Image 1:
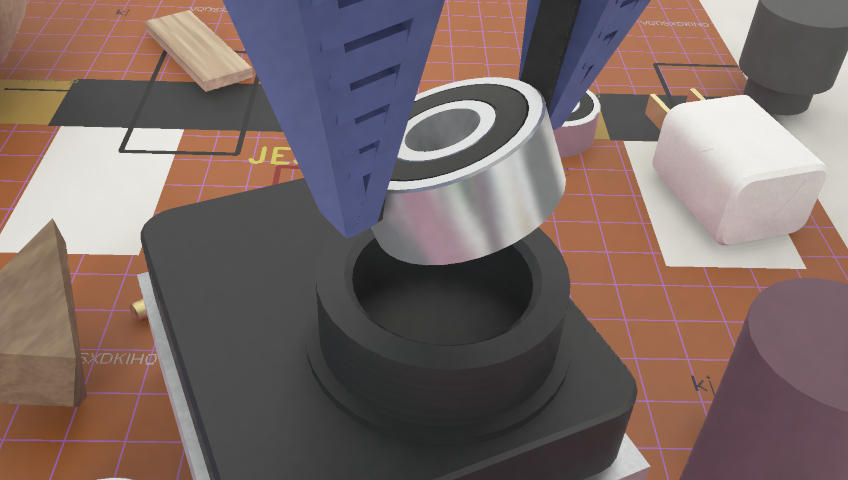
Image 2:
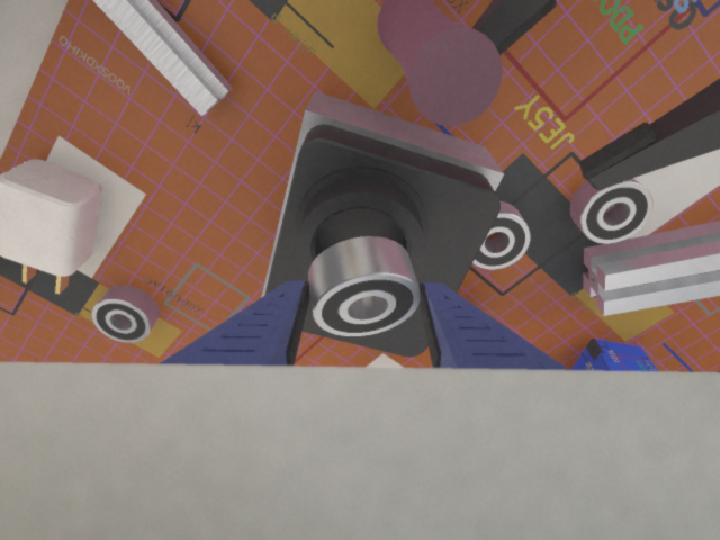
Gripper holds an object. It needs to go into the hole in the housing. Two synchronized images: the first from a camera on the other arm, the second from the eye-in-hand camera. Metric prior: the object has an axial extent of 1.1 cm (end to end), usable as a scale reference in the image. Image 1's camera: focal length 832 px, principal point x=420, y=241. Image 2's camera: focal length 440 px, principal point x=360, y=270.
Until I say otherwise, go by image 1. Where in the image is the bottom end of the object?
x=467, y=200

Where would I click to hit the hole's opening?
x=443, y=271

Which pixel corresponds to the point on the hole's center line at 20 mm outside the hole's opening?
x=452, y=153

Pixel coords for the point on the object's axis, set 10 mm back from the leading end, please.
x=443, y=133

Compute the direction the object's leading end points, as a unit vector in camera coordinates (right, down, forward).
[0.32, 0.77, 0.55]

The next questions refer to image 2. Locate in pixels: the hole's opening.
x=360, y=252

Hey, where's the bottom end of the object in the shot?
x=359, y=272

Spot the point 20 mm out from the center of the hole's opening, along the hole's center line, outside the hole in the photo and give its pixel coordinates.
x=359, y=296

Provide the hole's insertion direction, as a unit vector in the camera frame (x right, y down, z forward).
[0.02, -0.55, 0.84]

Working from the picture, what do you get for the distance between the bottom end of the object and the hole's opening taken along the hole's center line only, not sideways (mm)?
15

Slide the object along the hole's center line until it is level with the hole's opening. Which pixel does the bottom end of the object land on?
x=360, y=242

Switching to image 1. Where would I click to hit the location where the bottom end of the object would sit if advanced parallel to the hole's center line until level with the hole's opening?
x=459, y=284

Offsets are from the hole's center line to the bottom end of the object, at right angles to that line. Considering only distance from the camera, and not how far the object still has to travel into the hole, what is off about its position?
It is too close to the camera

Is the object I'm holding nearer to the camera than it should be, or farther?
It's nearer than it should be.

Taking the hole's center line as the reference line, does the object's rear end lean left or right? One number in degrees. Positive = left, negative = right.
21

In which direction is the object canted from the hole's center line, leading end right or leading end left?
Right

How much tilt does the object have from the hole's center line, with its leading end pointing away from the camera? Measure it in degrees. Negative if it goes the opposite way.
-4

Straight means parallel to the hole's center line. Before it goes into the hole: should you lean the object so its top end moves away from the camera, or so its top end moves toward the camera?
toward
